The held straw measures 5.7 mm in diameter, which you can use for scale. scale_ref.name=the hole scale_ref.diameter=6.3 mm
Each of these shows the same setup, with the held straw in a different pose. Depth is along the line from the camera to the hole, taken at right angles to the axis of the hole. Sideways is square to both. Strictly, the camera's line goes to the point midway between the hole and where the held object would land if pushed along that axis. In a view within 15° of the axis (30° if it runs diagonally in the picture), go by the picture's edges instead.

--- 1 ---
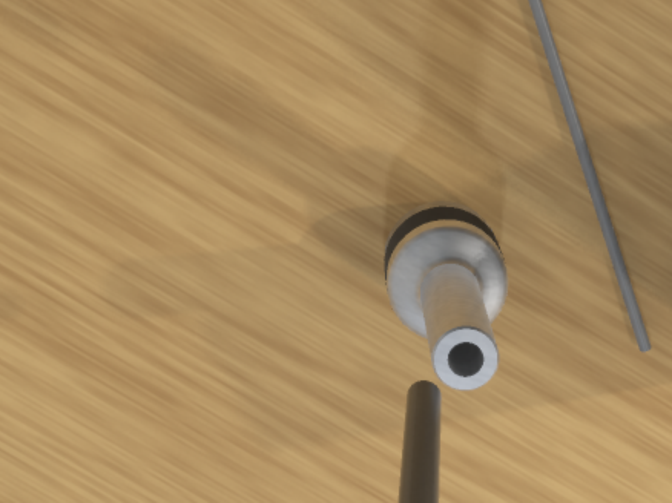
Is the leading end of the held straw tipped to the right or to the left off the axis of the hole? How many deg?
5 degrees right

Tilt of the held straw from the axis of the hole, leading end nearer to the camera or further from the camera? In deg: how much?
1 degree further
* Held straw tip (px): (424, 397)

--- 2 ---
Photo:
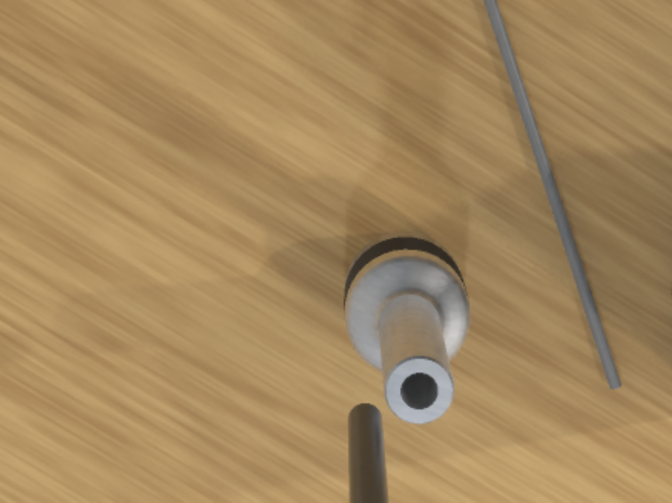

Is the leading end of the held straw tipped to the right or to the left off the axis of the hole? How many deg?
0 degrees

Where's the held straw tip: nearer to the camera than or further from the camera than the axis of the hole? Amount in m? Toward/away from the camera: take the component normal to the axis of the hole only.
0.0029 m further

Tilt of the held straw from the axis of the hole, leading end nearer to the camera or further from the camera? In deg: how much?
0 degrees
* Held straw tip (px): (365, 420)

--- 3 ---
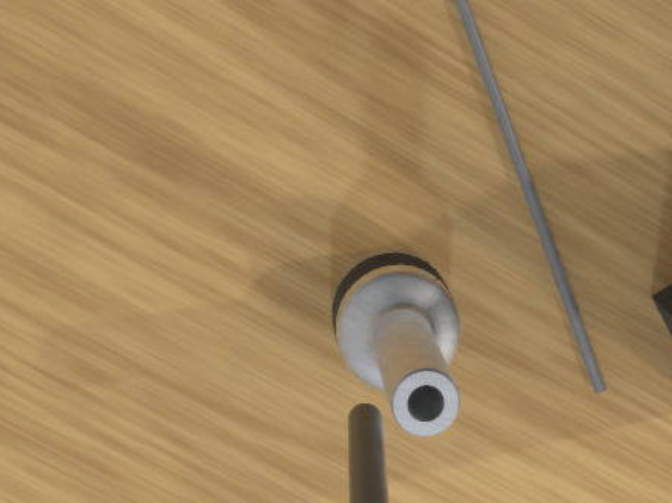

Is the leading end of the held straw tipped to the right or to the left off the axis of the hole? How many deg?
5 degrees right
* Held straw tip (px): (365, 420)

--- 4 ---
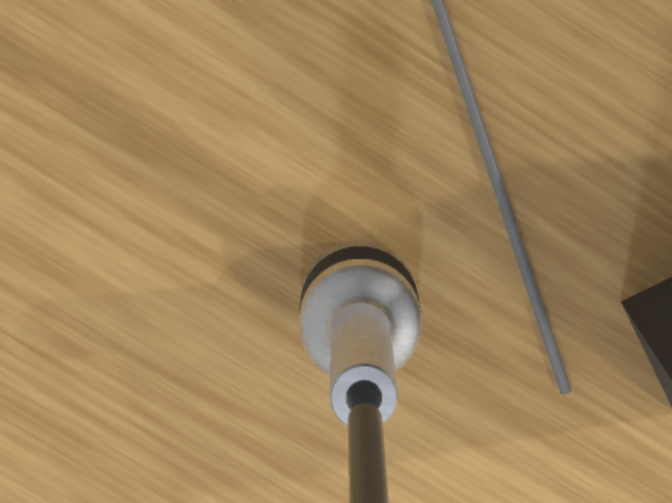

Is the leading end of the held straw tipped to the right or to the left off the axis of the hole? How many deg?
0 degrees

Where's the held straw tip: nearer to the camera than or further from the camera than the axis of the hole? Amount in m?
0.0000 m

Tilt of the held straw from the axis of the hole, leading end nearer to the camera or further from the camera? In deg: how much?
0 degrees
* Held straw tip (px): (365, 420)

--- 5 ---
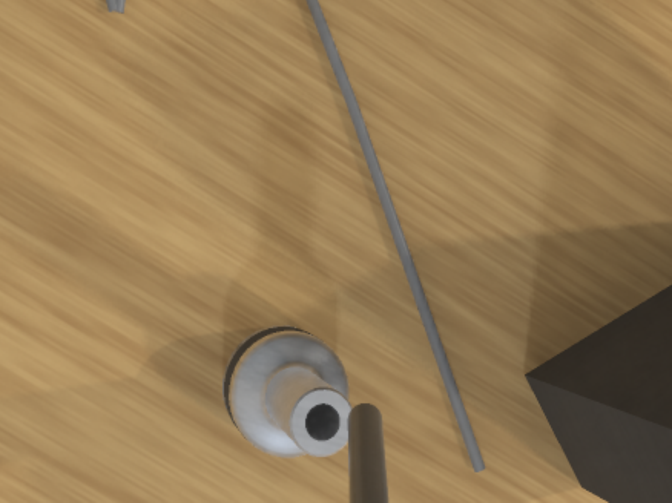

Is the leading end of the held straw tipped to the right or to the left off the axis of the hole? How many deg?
11 degrees right

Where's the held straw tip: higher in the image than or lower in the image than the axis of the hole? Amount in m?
0.0030 m higher

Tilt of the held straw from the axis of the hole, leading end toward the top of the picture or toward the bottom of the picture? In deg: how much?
15 degrees up
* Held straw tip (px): (365, 420)

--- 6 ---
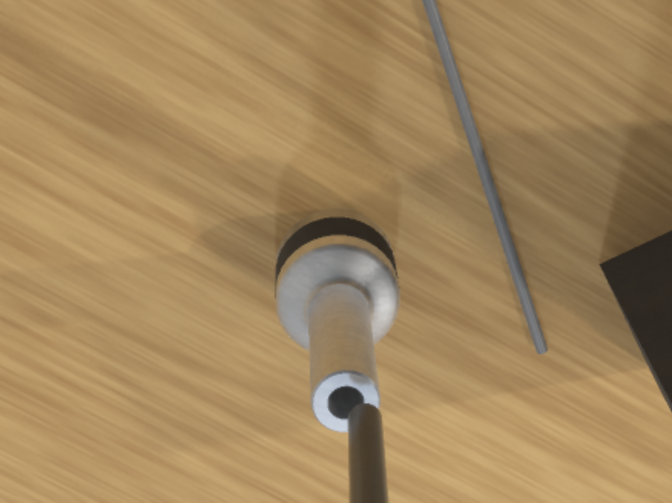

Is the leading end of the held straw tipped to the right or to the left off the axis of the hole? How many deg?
1 degree right

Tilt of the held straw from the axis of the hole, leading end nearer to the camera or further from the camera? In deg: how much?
9 degrees further
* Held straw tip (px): (365, 420)

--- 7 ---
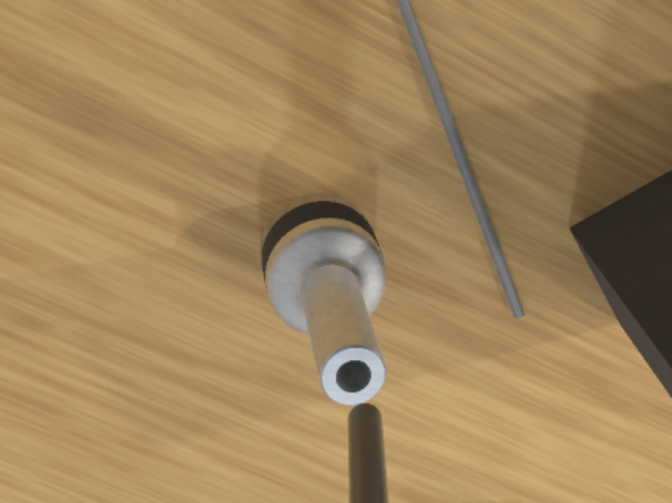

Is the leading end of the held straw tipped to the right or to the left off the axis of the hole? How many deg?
5 degrees right

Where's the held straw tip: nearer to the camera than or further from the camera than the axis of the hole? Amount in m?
0.0000 m

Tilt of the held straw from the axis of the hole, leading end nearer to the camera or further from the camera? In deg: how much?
11 degrees further
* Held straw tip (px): (365, 420)

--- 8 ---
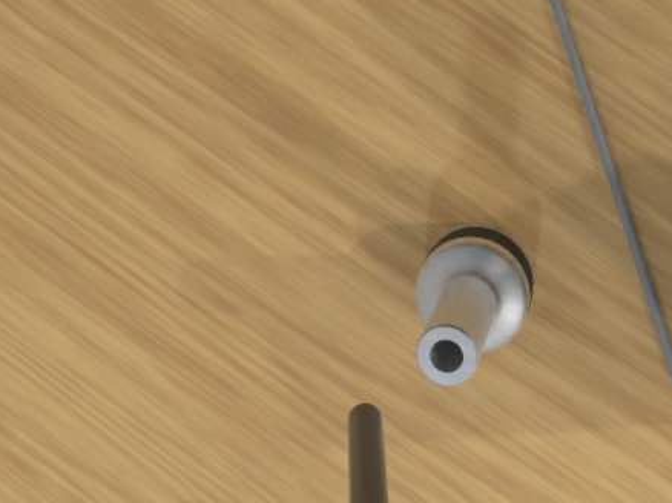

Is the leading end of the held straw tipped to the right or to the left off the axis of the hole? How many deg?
13 degrees left

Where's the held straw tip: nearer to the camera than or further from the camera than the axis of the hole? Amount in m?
0.0043 m further
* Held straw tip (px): (365, 420)
